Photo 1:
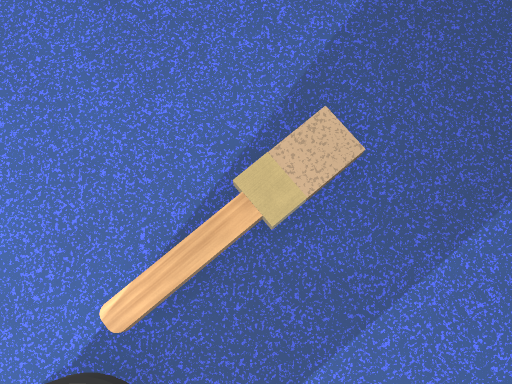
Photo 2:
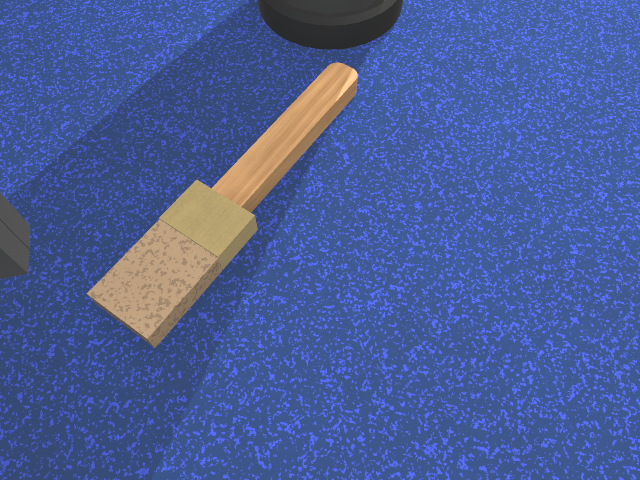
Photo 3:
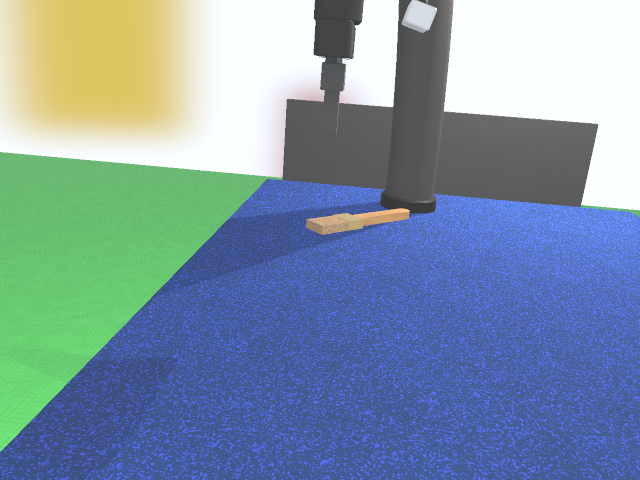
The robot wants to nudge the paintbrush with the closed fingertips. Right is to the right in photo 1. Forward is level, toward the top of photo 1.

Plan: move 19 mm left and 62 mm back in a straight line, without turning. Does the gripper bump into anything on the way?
No.
